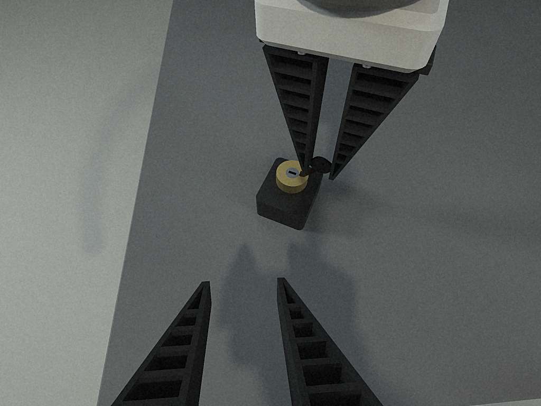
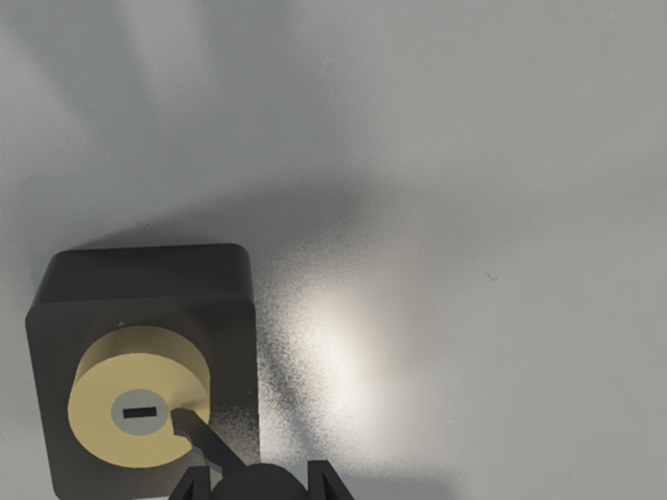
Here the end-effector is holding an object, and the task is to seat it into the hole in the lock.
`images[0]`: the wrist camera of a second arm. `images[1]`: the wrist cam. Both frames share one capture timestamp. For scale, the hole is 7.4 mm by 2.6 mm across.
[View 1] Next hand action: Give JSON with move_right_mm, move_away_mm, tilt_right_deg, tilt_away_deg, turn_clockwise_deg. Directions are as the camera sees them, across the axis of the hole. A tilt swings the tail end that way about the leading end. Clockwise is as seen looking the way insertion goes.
{"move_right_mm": -7.3, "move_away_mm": 2.0, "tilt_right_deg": -29, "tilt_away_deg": 15, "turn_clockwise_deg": 0}
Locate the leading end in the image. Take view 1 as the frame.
[299, 175]
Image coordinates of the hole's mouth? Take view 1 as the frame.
[292, 172]
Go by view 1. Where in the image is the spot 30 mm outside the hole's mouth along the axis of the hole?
[294, 151]
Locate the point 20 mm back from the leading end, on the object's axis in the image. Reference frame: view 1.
[312, 169]
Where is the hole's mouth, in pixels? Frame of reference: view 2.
[139, 412]
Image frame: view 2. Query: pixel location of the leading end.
[173, 412]
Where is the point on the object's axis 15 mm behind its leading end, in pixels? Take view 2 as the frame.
[210, 451]
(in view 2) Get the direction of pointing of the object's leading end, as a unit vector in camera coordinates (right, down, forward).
[-0.64, -0.42, 0.65]
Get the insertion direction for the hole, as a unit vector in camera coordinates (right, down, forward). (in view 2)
[-0.14, -0.41, 0.90]
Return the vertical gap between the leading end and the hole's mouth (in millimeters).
1
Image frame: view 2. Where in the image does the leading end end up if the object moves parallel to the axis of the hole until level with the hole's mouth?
[174, 410]
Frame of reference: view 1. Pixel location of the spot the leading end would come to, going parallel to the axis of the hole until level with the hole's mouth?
[299, 175]
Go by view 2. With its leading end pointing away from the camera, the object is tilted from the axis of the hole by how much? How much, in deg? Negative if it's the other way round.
-1
